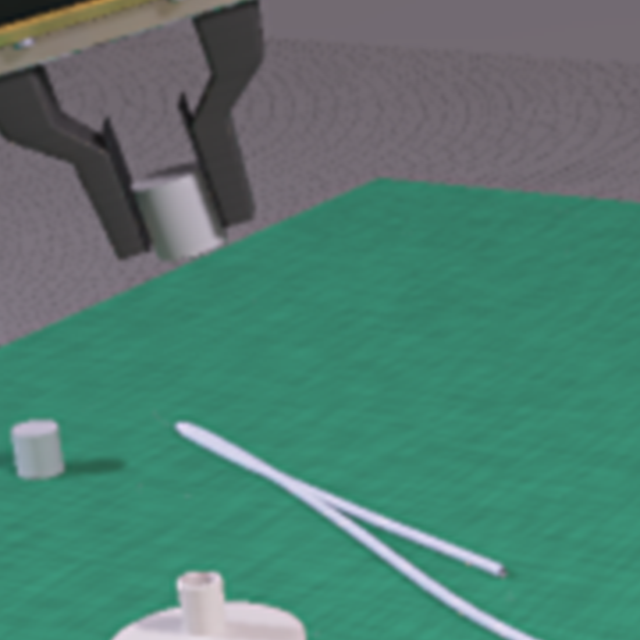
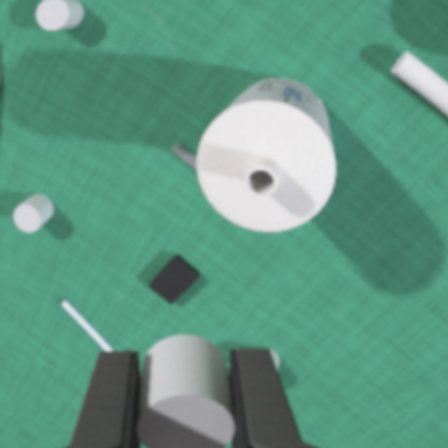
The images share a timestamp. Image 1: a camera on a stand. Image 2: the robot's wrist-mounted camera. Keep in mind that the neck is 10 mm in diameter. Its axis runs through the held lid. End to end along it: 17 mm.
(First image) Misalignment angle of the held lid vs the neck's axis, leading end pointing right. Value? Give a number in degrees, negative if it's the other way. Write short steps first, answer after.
Leading end at (193, 247)
10 mm back along its center line: (178, 205)
If it were straight, that would be at (188, 203)
The difference has a component of 10.5 px left
At about 4.52 px/mm, that's 10.5 / 4.52 = 2.3 mm
Its back end leans asin(2.3 / 10) = 13° that way, so its leading end points right
Answer: +13
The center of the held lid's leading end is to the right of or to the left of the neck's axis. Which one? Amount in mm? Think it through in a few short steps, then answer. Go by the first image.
Leading end at (193, 247), neck at (199, 579)
Gap along the axis ≈ 74.2 mm
Pushed straight on, it lands at (229, 552)
Its miss has a component of 33.3 px right
Scale that way ≈ 4.29 px/mm
Offset = 33.3 / 4.29 = 7.8 mm
Answer: Right, 7.8 mm
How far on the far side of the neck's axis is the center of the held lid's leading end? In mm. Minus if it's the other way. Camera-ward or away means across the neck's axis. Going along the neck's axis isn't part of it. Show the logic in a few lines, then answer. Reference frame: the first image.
The first image: leading end at (193, 247), neck at (199, 579)
The second image: leading end at (184, 368), neck at (260, 182)
Let g be the gap along the axis, d the offset away from the first image's camera, and s the offset to the right in the first image
s ≈ 7.8 mm
In the first image it looks 74.4 mm out along the axis: 0.93 g + 0.37 d = 74.4
In the second image it looks 38.6 mm out along the axis: 0.31 g + 0.9 d + 0.3 s = 38.6
Solving: g = 74.1 mm, d = 14.8 mm
Answer: +14.8
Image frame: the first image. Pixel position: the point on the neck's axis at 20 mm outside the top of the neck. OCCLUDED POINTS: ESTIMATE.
(189, 499)
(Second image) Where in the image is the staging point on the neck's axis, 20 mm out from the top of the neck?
(253, 203)
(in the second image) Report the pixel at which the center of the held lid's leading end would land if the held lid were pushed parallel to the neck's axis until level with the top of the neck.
(237, 226)
